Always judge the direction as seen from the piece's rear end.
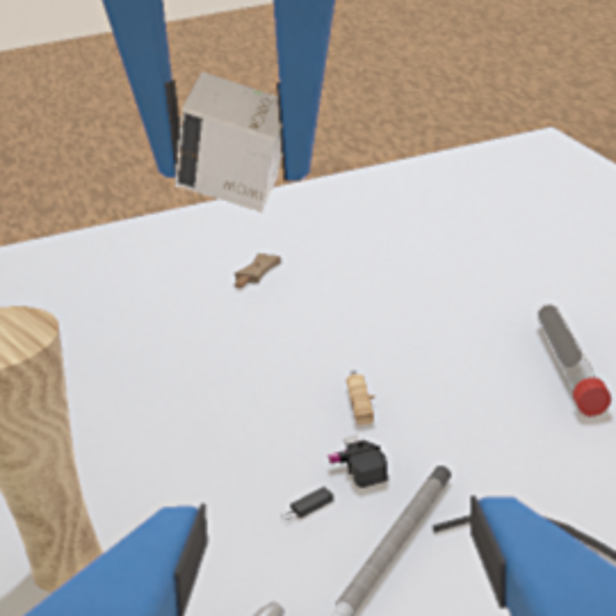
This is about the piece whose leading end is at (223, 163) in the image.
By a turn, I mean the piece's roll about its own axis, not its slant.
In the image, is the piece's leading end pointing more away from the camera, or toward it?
Toward
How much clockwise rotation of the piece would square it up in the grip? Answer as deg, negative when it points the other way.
+20.9
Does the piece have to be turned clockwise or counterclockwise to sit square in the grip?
Clockwise
